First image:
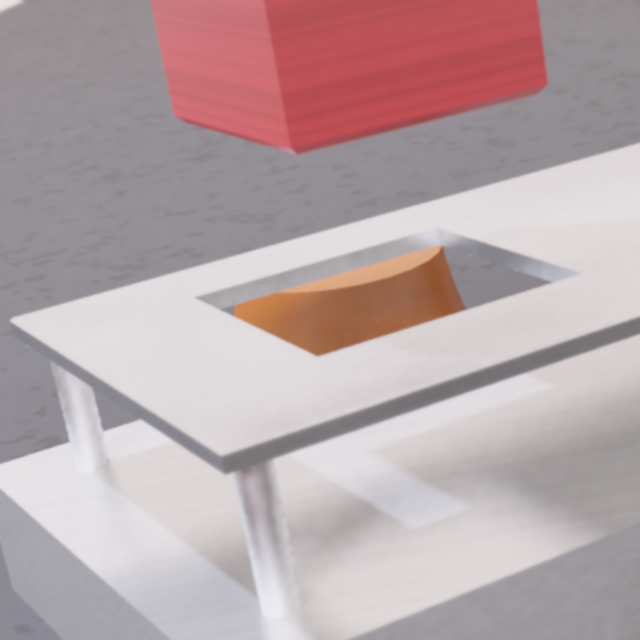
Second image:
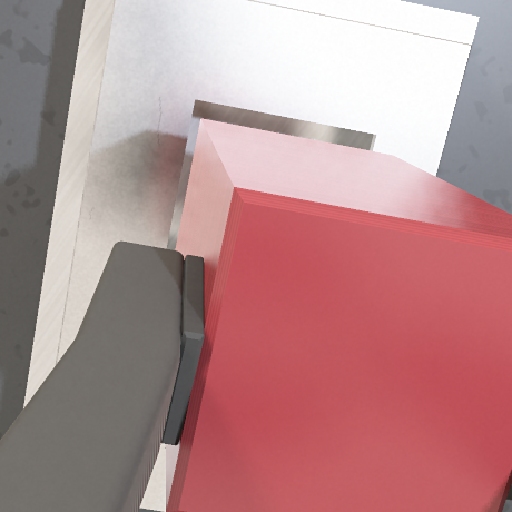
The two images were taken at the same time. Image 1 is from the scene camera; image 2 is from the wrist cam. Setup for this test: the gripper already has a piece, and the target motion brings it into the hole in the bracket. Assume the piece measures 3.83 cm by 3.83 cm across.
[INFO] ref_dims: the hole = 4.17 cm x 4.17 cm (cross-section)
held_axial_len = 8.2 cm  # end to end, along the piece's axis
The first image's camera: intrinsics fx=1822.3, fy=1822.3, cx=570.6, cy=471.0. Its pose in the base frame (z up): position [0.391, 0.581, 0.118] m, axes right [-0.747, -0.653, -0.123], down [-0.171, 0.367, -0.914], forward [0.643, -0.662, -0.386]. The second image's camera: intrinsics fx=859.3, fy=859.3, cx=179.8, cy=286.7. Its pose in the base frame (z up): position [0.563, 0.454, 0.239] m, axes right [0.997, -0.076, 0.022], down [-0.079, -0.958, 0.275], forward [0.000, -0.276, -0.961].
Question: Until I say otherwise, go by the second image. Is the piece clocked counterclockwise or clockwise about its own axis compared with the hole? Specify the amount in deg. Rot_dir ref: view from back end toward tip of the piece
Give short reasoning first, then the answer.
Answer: Across its tip, its midline runs from [187, 214] to [362, 246]
Matched to the hole, that would run from [187, 214] to [362, 246]
So it's rolled about 0°
Answer: 0°
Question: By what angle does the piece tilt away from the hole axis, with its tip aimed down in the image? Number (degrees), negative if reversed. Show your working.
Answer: Tip at [275, 230]
50 mm back along its center line: [319, 304]
If it were straight, that would be at [319, 303]
The difference has a component of 0.9 px down in the image
At about 6.6 px/mm, that's 0.9 / 6.6 = 0.1 mm
Its back end leans asin(0.1 / 50) = 0° that way
Answer: 0
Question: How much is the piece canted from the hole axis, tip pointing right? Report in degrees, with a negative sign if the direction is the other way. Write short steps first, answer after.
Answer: Tip at [275, 230]
50 mm back along its center line: [319, 304]
If it were straight, that would be at [319, 303]
The difference has a component of 0.6 px left
At about 6.88 px/mm, that's 0.6 / 6.88 = 0.1 mm
Its back end leans asin(0.1 / 50) = 0° that way
Answer: 0
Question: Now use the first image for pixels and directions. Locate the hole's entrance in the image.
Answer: [383, 285]
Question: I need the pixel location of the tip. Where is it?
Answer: [357, 109]
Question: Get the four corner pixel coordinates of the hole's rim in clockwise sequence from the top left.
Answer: [193, 297], [436, 227], [583, 273], [317, 357]
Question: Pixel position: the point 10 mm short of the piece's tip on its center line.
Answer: [345, 36]
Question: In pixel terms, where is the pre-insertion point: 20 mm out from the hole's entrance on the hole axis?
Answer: [359, 148]
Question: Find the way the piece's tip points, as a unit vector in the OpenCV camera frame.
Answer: [0.12, 0.91, 0.39]
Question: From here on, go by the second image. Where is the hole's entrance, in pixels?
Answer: [266, 207]
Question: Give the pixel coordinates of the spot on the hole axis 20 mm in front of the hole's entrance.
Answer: [278, 225]
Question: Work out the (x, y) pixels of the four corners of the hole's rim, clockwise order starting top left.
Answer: [195, 99], [376, 134], [333, 308], [160, 278]
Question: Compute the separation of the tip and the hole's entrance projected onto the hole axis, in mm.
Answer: 25.7 mm
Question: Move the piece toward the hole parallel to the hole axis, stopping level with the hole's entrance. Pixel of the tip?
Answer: [261, 207]
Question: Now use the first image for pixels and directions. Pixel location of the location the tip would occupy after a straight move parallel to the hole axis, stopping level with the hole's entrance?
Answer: [388, 287]
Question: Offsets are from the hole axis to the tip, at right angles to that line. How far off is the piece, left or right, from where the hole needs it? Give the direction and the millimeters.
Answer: 0.6 mm right
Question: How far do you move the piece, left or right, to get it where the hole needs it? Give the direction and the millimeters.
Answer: 0.6 mm left
